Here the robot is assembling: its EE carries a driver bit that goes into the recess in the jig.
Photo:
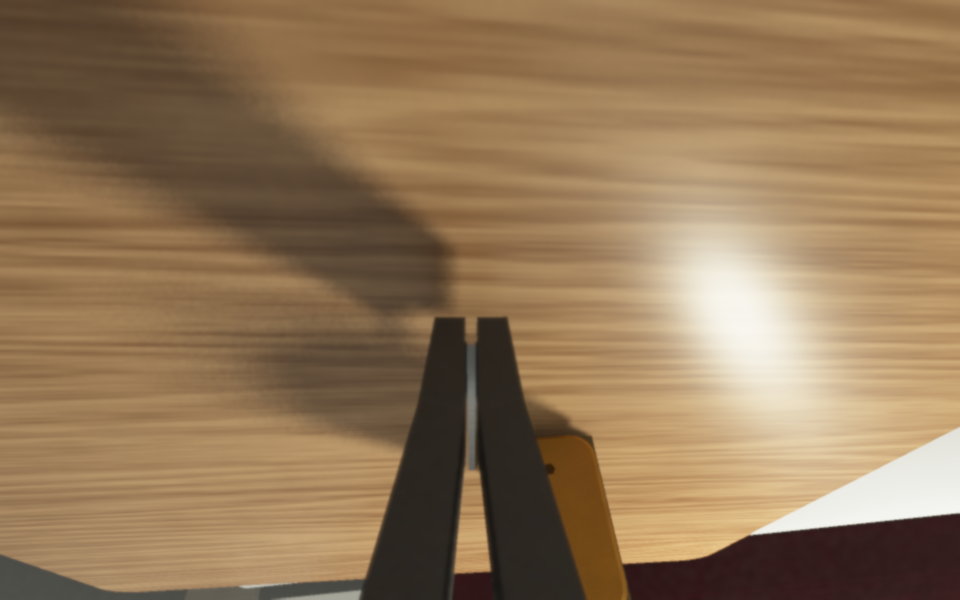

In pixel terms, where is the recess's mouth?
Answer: (549, 469)
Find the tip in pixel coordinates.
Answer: (471, 465)
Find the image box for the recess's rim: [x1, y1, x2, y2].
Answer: [543, 463, 555, 474]
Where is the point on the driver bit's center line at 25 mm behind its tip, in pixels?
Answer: (471, 425)
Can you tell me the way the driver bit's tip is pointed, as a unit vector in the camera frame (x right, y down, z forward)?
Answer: [-0.01, 0.69, 0.73]
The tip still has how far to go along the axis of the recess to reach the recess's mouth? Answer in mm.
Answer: 14.1 mm
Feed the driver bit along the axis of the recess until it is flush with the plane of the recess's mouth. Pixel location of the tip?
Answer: (473, 482)
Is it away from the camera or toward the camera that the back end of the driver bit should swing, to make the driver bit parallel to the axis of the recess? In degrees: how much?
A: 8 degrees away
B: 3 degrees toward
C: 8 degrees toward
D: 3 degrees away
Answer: B
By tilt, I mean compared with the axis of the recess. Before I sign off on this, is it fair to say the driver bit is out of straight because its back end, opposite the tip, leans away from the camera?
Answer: Yes
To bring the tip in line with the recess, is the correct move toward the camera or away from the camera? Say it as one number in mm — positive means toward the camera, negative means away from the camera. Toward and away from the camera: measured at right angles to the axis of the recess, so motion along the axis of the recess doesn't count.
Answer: -7.5
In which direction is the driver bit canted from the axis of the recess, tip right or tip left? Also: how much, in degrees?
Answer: 1 degree left
